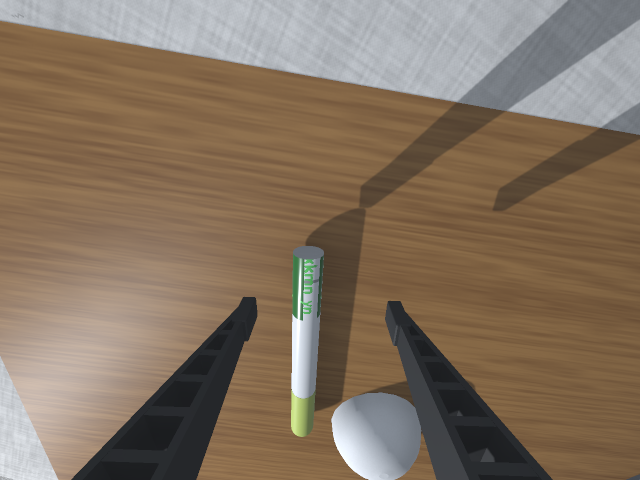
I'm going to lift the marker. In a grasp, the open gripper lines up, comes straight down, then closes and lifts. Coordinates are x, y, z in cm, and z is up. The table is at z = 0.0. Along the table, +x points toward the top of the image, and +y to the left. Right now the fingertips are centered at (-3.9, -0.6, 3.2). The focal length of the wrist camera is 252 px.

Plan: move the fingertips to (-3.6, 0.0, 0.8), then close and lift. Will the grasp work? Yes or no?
Yes
